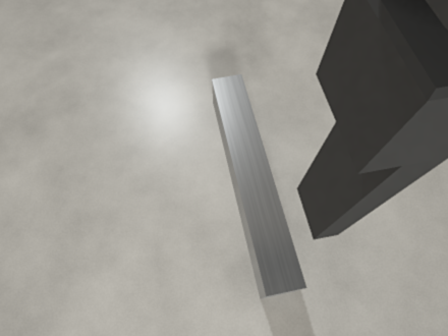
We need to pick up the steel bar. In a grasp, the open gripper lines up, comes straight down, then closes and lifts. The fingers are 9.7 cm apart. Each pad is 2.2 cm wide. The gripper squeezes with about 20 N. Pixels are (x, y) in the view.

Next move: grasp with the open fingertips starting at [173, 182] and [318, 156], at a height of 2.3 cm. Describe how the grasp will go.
It's held firmly, and lifts cleanly.
